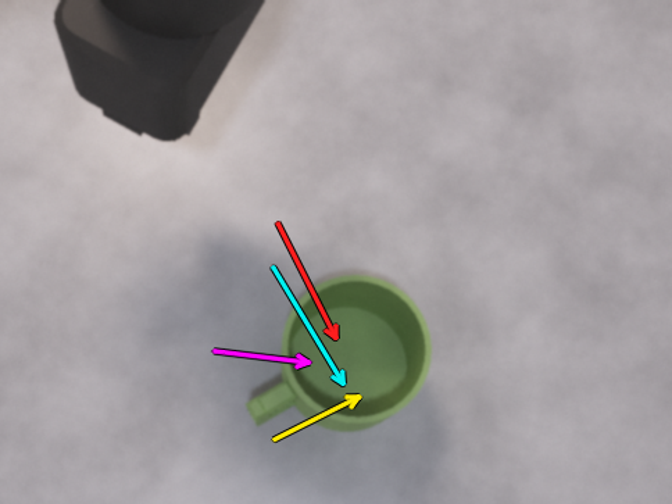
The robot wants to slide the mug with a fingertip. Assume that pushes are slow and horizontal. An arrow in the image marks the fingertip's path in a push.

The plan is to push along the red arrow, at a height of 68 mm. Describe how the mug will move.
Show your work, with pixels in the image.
The push goes from [278, 223] to [336, 338].
In the image, it goes mostly down.
The center of mass is at [342, 364]. Projected to the push's height, it's at [346, 355].
The push's line passes through the center of mass.
Pushing down, through the center of mass, slides it with almost no turn.
Answer: It slides along with almost no turn.
